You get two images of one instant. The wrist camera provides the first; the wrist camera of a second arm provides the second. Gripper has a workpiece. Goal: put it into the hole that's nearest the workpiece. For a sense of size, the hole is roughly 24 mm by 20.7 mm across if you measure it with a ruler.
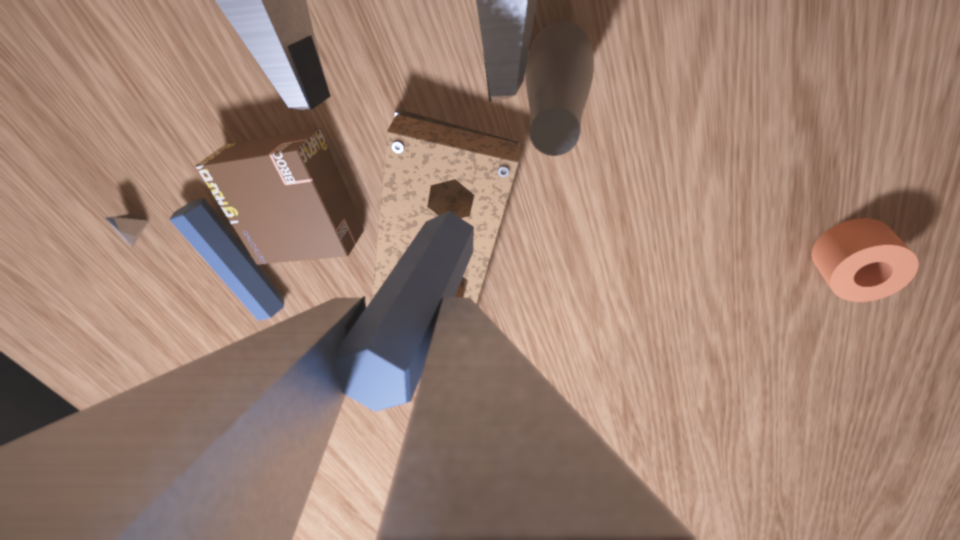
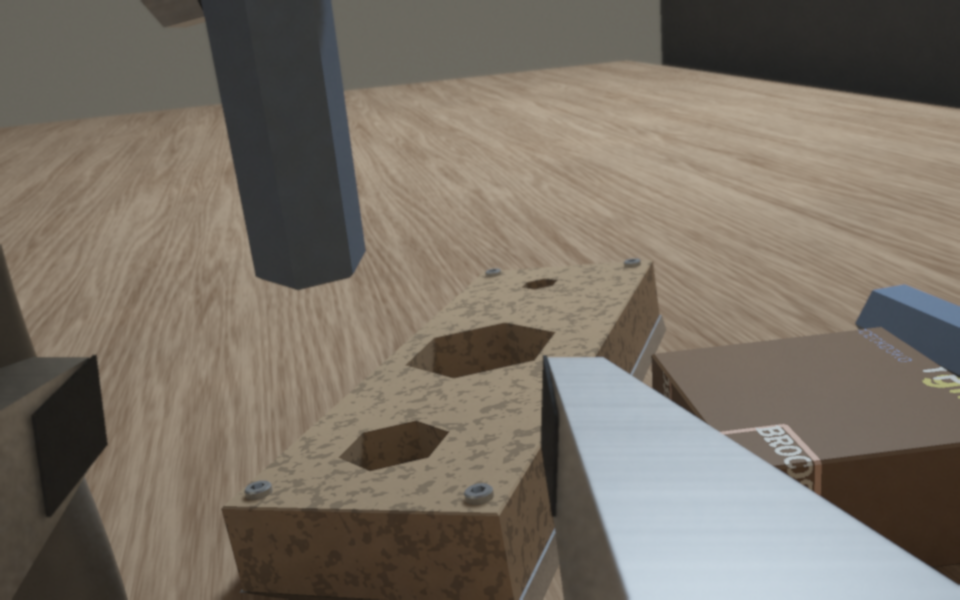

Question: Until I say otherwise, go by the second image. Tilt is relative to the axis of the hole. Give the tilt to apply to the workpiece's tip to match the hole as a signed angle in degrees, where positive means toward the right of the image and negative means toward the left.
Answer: +3°

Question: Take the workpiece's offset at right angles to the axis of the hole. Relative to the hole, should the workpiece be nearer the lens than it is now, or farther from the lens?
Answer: Farther

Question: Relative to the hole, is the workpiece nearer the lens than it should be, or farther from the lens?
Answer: Nearer

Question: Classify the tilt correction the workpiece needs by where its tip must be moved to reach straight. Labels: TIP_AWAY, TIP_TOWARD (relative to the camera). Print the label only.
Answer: TIP_TOWARD

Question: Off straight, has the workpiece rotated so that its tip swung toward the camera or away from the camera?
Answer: Away from the camera

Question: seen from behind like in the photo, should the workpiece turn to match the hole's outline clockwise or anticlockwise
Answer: clockwise

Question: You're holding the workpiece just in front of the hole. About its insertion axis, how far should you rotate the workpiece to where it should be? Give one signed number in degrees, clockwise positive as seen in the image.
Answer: +11°

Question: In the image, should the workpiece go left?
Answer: No
